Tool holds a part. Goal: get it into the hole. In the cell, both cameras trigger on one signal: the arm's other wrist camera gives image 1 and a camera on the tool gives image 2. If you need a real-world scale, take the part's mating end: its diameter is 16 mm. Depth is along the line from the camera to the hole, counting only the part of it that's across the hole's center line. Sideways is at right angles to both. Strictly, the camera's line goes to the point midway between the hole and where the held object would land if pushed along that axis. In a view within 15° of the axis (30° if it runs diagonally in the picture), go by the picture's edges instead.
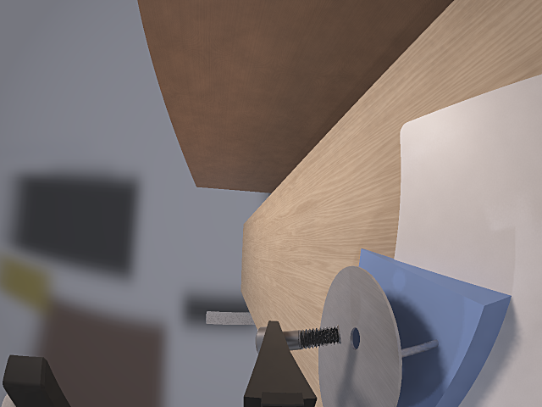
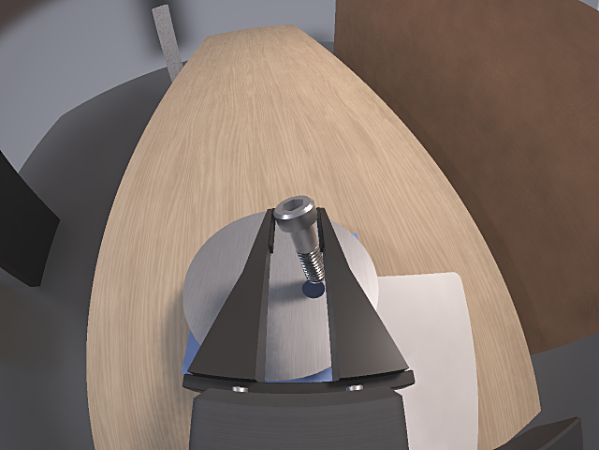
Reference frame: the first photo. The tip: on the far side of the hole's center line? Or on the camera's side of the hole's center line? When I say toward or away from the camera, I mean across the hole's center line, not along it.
Far side
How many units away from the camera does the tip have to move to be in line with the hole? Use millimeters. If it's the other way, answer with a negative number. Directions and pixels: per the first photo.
-2.0
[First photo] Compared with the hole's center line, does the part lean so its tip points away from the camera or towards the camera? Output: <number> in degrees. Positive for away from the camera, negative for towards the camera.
-19
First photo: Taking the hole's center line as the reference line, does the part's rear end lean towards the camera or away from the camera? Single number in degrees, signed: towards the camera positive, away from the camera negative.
-19
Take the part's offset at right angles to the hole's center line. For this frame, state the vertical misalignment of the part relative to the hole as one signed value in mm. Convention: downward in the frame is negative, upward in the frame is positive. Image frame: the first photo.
+4.4 mm
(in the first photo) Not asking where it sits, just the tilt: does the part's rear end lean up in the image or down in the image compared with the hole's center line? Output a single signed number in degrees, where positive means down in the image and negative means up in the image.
6
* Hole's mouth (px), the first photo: [354, 338]
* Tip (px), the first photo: [339, 334]
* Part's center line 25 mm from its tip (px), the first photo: [305, 339]
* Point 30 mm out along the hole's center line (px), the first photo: [314, 341]
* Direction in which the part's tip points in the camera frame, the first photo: [0.96, -0.20, -0.19]
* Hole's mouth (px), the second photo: [313, 288]
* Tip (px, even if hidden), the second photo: [317, 275]
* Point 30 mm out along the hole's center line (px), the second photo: [315, 265]
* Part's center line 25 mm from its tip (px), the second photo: [308, 249]
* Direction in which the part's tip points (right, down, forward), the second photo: [0.28, 0.81, 0.52]
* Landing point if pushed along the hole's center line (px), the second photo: [316, 283]
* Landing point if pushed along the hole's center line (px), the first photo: [353, 333]
